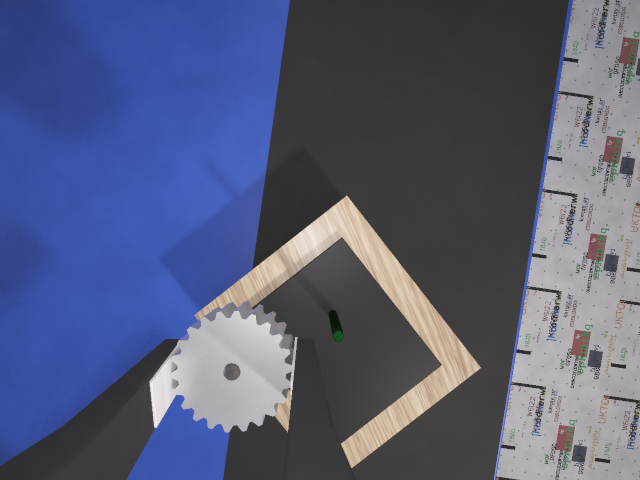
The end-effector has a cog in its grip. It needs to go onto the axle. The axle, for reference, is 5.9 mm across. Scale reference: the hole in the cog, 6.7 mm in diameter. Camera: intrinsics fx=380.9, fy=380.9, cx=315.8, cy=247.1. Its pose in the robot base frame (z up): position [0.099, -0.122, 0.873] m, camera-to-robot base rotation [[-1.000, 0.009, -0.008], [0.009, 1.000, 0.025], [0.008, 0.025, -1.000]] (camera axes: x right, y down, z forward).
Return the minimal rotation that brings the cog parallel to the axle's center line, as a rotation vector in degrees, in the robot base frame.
[0, 0, 0]
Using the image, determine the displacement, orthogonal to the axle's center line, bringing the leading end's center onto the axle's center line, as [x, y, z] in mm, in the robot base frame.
[-44.2, 0.3, 0.0]
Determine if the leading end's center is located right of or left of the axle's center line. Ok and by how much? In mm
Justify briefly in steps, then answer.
Leading end at (242, 354), axle at (338, 336)
Gap along the axis ≈ 30.5 mm
Pushed straight on, it lands at (253, 336)
Its miss has a component of 85.3 px left
Scale that way ≈ 1.93 px/mm
Offset = 85.3 / 1.93 = 44.2 mm
Answer: Left, 44.2 mm
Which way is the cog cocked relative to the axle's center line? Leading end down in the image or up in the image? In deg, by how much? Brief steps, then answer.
Leading end at (242, 354)
20 mm back along its center line: (232, 370)
If it were straight, that would be at (232, 370)
The difference has a component of 0.0 px up in the image
At about 2.57 px/mm, that's 0.0 / 2.57 = 0.0 mm
Its tail end leans asin(0.0 / 20) = 0° that way
Answer: 0°
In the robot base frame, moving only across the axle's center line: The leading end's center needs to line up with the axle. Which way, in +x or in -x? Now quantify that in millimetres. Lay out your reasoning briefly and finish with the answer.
Move right ≈ 44.2 mm, along [-1.00, 0.01, 0.00]
Move down in the image ≈ -0.1 mm, along [0.01, 1.00, 0.00]
x: 44.2 × -1.0 + -0.1 × 0.01 = -44.2 mm
Answer: -x, 44.2 mm
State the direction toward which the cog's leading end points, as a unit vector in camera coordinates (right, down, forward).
[-0.01, -0.03, 1.00]
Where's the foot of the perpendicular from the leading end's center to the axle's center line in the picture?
(343, 354)
